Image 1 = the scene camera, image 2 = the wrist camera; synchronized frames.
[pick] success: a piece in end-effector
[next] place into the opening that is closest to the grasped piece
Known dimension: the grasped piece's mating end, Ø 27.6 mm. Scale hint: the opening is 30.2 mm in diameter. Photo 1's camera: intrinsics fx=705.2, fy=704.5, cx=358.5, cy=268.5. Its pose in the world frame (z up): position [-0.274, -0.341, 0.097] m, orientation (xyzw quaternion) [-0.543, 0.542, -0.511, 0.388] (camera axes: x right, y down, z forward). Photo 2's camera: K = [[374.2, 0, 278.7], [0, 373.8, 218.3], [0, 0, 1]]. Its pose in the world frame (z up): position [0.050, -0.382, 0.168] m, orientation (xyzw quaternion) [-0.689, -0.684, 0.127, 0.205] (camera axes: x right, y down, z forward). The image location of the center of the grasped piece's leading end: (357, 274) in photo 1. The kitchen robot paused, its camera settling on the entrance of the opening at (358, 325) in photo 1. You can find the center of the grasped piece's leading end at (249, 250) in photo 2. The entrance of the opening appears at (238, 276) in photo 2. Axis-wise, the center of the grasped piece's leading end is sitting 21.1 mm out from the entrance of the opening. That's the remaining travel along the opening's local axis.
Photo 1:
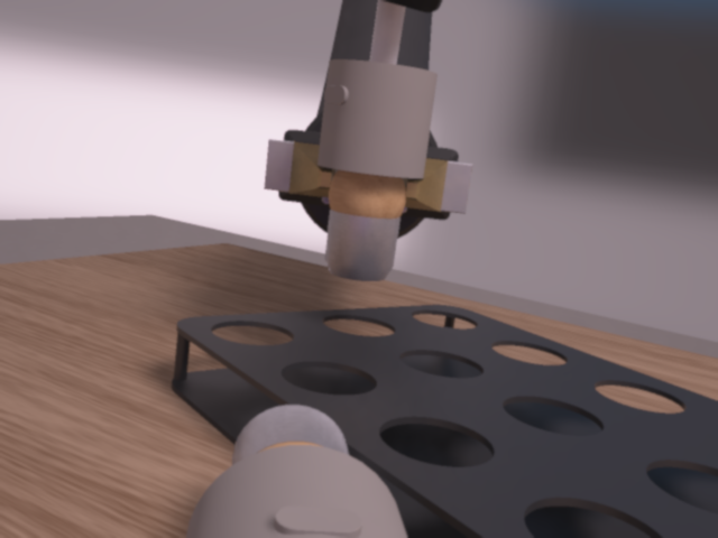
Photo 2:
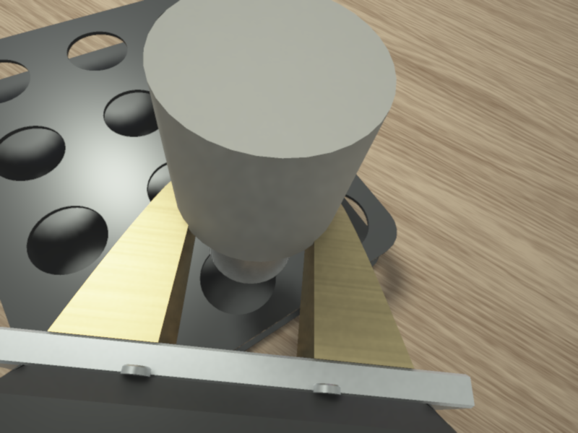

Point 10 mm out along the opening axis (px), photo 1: (362, 301)
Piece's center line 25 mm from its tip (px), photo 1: (365, 212)
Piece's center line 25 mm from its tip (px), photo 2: (254, 216)
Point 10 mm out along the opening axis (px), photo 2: (238, 267)
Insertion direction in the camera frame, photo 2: [-0.10, 0.46, 0.88]
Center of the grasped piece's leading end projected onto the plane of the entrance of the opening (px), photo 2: (247, 270)
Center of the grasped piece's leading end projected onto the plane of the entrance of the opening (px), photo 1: (350, 325)
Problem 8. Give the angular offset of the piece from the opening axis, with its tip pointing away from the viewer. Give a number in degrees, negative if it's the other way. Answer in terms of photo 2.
-1
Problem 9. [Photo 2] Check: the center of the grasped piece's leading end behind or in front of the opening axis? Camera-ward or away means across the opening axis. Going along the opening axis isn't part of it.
Behind
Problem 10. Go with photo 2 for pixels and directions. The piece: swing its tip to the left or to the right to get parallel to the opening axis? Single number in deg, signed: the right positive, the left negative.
1
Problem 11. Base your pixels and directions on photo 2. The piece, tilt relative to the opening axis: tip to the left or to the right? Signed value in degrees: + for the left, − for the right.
1
